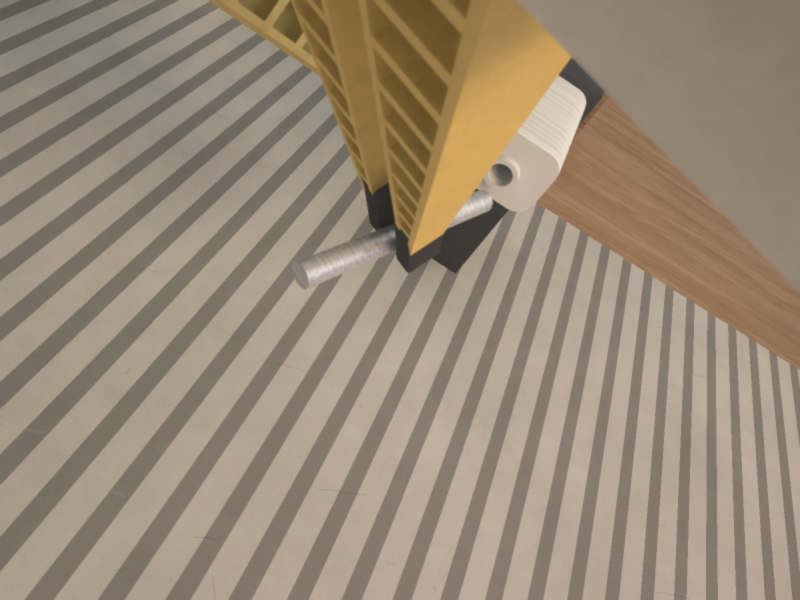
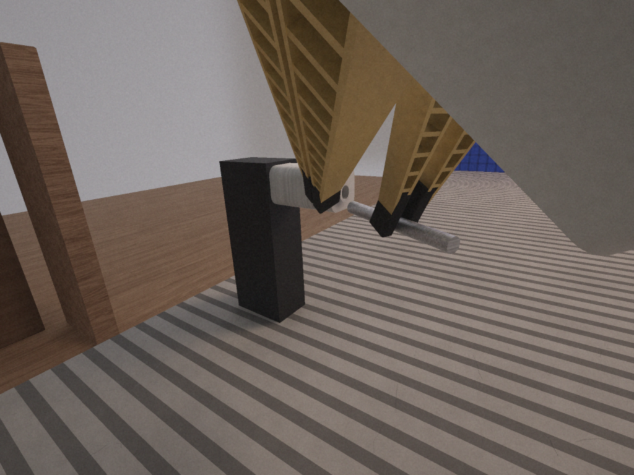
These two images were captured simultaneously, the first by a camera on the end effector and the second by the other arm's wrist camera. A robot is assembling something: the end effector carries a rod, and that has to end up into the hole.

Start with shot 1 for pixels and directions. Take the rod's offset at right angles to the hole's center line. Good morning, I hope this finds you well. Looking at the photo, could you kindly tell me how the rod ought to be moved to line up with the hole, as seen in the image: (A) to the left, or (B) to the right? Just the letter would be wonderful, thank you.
B
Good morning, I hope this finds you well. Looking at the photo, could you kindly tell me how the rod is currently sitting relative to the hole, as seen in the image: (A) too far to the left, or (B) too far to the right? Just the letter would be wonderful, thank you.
A
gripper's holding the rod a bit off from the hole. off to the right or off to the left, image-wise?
to the left
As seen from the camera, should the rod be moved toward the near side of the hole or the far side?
near
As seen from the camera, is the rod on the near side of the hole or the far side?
far
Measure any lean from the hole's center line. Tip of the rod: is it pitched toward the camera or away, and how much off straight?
Away, 3°
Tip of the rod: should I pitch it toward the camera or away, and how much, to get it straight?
Toward, 3°
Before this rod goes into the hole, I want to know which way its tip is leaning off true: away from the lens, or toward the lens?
Away from the lens
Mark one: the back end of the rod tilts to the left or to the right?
left
